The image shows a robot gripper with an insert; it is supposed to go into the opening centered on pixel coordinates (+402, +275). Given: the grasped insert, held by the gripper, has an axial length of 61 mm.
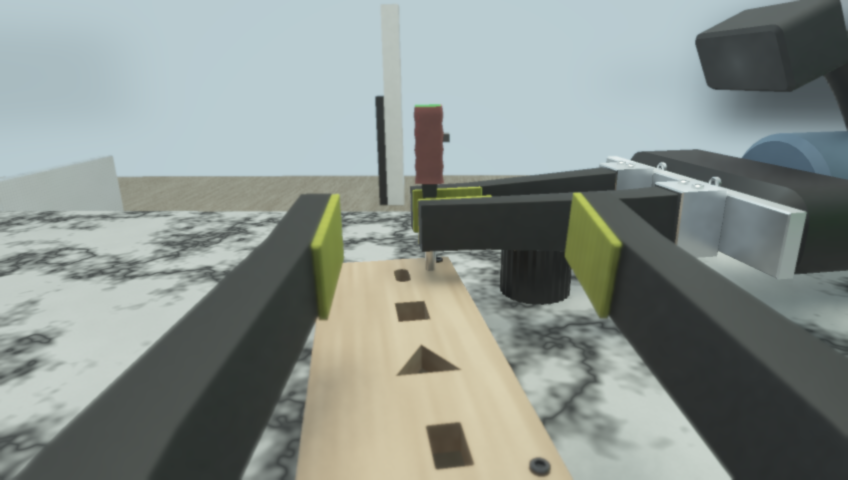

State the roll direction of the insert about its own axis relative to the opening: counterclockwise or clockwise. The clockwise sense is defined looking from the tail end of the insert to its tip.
Clockwise

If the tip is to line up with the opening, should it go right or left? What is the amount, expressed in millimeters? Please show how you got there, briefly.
Tip at (430, 265), opening at (402, 275)
Gap along the axis ≈ 1.6 mm
Pushed straight in, it lands at (430, 269)
Its miss has a component of 28.5 px right
Scale that way ≈ 2.56 px/mm
Offset = 28.5 / 2.56 = 11.1 mm
=> Left, 11.1 mm

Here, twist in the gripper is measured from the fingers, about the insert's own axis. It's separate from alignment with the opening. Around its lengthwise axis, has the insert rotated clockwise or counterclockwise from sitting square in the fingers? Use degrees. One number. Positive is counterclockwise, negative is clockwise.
-8

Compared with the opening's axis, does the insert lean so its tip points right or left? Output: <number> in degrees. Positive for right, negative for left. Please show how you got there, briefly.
Tip at (430, 265)
50 mm back along its center line: (428, 137)
If it were straight, that would be at (428, 137)
The difference has a component of 0.0 px left
At about 2.73 px/mm, that's 0.0 / 2.73 = 0.0 mm
Its tail end leans asin(0.0 / 50) = 0° that way
=> 0

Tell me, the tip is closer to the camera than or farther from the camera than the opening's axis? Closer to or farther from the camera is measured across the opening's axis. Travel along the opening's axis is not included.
Farther

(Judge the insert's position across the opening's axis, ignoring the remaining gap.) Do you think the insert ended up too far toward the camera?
No

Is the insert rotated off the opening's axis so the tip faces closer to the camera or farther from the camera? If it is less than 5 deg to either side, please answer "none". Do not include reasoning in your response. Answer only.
none

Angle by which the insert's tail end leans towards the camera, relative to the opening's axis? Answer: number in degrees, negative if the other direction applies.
0
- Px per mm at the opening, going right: 2.6
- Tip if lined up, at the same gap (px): (402, 271)
